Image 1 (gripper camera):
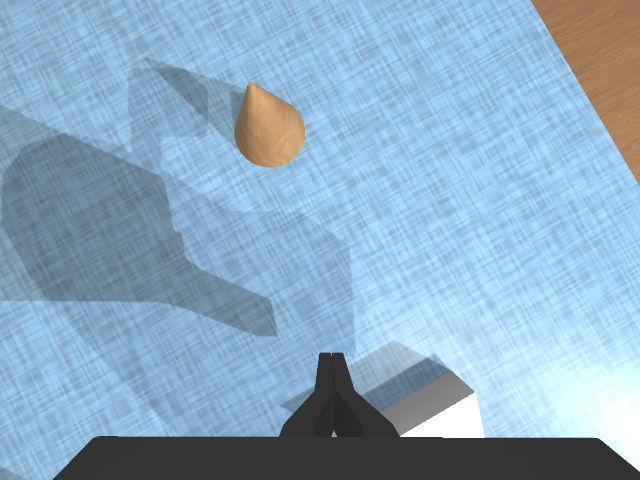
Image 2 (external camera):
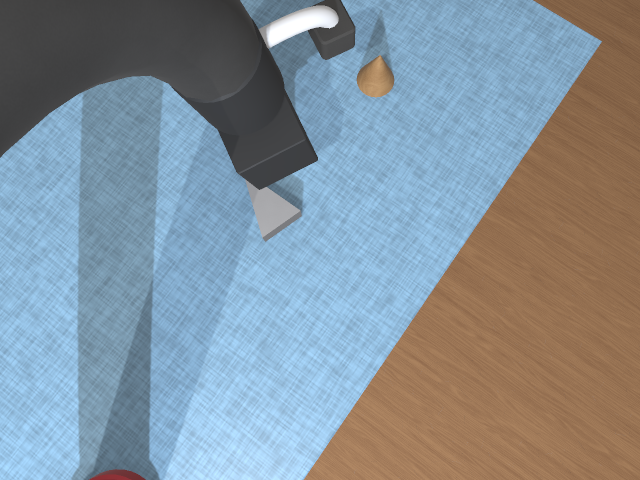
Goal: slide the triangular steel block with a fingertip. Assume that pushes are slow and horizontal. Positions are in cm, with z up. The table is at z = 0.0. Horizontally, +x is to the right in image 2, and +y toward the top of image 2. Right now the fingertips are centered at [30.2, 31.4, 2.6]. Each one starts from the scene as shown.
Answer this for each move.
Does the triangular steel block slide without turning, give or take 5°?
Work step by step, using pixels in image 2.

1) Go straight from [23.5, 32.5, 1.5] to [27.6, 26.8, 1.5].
Center of mass: [269, 208]
Path: [219, 140] to [257, 191]
The line of the push goes through the center of mass.
That leaves almost no lever to turn it.
Answer: Yes.

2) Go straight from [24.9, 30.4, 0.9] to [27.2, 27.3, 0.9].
Center of mass: [269, 208]
Path: [233, 160] to [253, 188]
Looking along the push, its line passes 0.1 cm right of the center of mass.
That leaves almost no lever to turn it.
Answer: Yes.
